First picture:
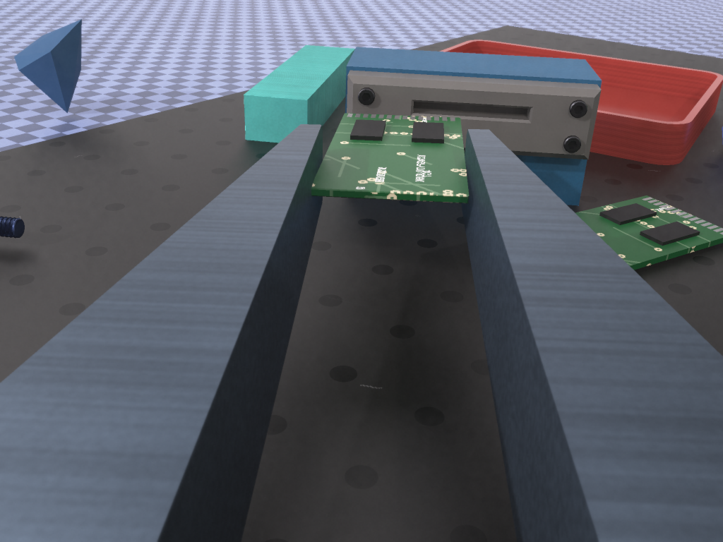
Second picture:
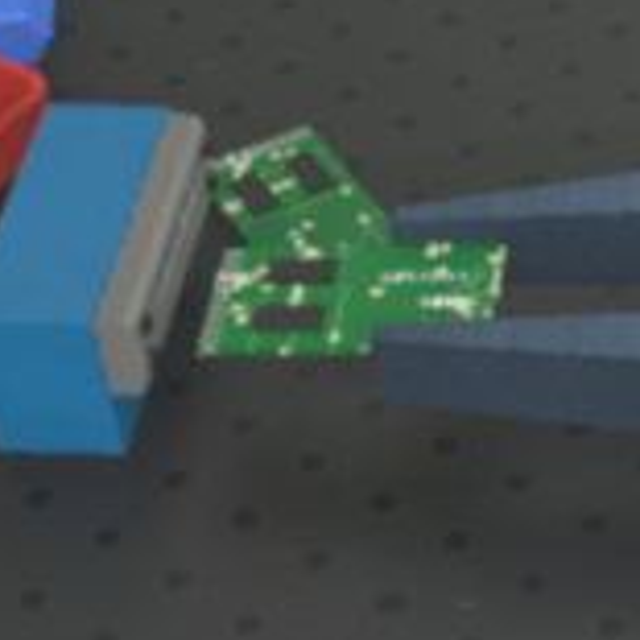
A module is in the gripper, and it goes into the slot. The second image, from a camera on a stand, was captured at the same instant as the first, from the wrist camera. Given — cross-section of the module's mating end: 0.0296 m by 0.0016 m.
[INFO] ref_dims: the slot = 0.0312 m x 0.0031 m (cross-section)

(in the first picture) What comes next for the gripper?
Shift the module 18 mm right and 1 mm to the far side. Then guide it straight in.
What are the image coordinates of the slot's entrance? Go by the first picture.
(471, 111)
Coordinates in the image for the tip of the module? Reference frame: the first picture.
(402, 118)
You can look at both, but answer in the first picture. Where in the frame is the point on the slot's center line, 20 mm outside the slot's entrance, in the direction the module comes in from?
(474, 134)
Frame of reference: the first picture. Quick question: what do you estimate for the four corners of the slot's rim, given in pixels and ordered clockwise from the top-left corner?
(413, 102), (530, 109), (529, 120), (412, 113)
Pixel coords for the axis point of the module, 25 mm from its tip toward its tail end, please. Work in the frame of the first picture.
(397, 145)
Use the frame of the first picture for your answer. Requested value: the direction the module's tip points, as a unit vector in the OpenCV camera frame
[0.09, -0.43, 0.90]
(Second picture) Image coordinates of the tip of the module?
(212, 299)
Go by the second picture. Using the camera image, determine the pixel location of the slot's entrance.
(175, 241)
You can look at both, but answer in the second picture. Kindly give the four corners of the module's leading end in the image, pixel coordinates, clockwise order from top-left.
(226, 247), (227, 253), (198, 353), (196, 347)
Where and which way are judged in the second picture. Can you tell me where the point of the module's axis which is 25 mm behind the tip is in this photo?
(334, 298)
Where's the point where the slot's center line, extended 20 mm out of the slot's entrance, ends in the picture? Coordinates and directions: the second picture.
(270, 243)
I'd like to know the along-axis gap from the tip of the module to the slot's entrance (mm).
12 mm
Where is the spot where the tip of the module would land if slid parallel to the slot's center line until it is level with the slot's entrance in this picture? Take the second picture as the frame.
(155, 297)
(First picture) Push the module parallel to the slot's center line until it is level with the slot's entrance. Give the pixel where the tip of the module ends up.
(404, 106)
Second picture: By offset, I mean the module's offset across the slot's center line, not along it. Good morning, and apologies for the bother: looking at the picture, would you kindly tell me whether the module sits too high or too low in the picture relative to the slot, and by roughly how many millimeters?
Too low, by 12 mm
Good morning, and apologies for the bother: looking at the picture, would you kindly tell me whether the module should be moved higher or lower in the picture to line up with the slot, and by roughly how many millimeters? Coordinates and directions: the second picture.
Higher, by 12 mm
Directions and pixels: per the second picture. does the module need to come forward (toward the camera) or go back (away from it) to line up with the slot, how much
back, 14 mm
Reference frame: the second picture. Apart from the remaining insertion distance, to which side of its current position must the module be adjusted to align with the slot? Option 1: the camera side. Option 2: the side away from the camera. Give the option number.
2
